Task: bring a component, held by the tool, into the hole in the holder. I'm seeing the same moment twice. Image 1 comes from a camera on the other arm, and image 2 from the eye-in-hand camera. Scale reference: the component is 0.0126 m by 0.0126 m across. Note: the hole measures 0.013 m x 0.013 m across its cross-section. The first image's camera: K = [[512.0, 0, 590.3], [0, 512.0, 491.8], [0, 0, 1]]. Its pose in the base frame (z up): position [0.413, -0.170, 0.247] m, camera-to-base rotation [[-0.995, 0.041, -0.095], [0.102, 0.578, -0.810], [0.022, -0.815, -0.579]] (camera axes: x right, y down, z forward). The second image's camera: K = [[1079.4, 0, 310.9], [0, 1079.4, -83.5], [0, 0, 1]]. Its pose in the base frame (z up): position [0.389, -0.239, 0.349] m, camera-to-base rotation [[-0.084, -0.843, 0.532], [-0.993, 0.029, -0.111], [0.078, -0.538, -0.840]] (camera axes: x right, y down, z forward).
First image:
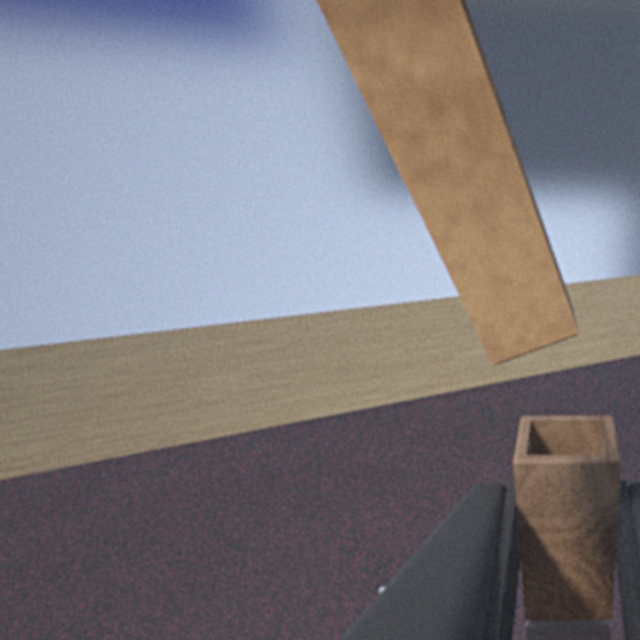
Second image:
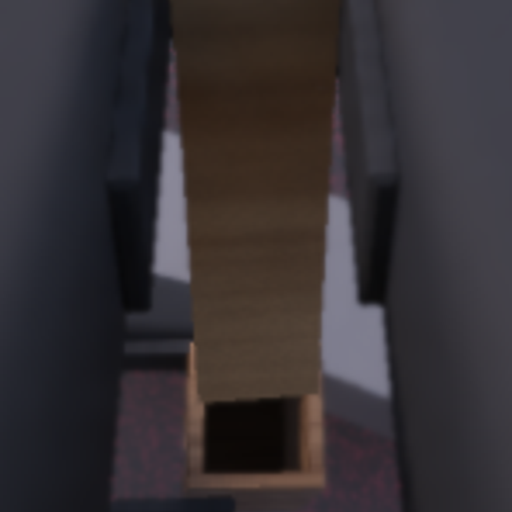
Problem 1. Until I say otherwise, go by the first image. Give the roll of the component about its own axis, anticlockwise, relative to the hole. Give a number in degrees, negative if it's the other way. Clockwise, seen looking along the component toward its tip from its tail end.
3
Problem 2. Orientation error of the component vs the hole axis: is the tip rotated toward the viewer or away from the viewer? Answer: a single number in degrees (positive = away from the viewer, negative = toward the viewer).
4
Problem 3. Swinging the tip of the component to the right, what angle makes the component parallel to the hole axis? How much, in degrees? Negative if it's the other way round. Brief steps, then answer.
Tip at [535, 335]
30 mm back along its center line: [433, 87]
If it were straight, that would be at [525, 71]
The difference has a component of 91.3 px to the left
At about 8.97 px/mm, that's 91.3 / 8.97 = 10.2 mm
Its tail end leans asin(10.2 / 30) = 20° that way, so its tip points to the right
Answer: -20
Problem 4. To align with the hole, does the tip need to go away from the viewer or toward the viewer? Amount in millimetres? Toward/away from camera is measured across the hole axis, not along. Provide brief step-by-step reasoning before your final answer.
Tip at [535, 335], hole at [567, 436]
Gap along the axis ≈ 17.2 mm
Pushed straight in, it lands at [539, 440]
Its miss has a component of 3.7 px toward the viewer
Scale that way ≈ 2.76 px/mm
Offset = 3.7 / 2.76 = 1.3 mm
Answer: 1.3 mm away
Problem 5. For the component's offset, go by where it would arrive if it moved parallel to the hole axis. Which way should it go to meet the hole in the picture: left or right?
Right
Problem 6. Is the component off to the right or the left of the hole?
It's off to the left.
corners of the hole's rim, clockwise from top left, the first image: [530, 419], [603, 419], [608, 455], [525, 455]
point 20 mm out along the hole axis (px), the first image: [566, 313]
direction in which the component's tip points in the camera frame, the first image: [0.32, 0.74, 0.59]
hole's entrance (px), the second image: [256, 413]
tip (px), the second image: [255, 345]
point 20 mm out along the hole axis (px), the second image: [270, 384]
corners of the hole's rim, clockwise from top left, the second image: [204, 357], [308, 357], [310, 472], [201, 474]
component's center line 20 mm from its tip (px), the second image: [254, 234]
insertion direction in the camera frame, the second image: [-0.12, 0.54, 0.84]
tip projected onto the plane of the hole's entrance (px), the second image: [244, 374]
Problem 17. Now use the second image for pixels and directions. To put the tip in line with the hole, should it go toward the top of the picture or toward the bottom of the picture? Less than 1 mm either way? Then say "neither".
down
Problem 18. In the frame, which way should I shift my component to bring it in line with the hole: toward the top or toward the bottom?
bottom
